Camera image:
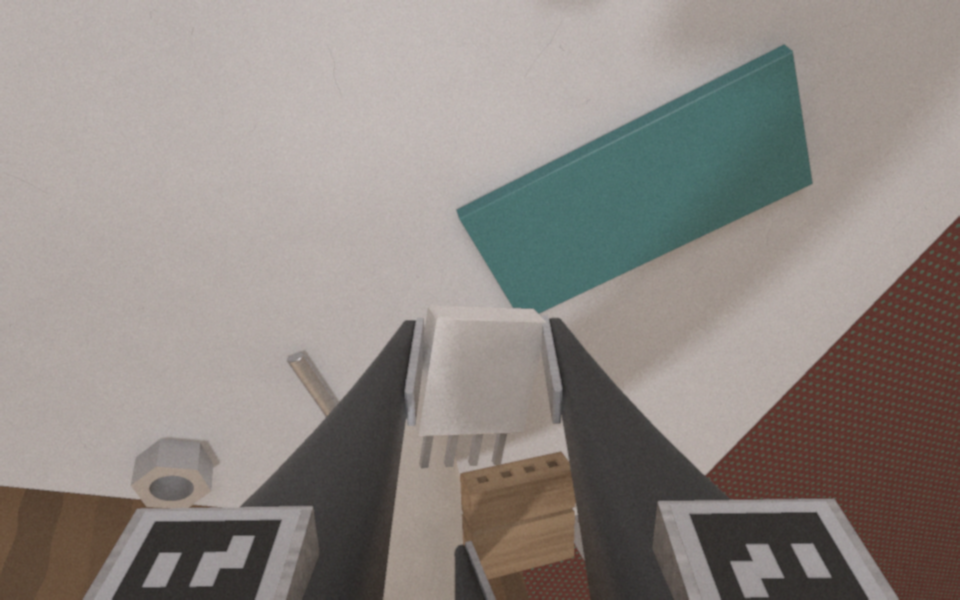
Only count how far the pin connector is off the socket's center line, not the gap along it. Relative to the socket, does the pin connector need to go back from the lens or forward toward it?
Back from the lens, 3.2 mm.
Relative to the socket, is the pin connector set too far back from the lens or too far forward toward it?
Too far forward toward the lens, 3.2 mm.
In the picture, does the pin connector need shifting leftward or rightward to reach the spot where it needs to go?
It needs shifting rightward.
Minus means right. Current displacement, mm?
11.5 mm
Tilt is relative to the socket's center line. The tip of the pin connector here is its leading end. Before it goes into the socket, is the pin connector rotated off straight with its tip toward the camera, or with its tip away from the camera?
It's rotated with its tip toward the camera.
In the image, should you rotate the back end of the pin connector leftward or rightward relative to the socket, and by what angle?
Leftward, 11°
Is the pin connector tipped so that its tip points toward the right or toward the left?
Its tip points toward the left.
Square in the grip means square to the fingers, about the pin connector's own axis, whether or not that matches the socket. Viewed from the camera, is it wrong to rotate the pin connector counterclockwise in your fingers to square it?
Yes
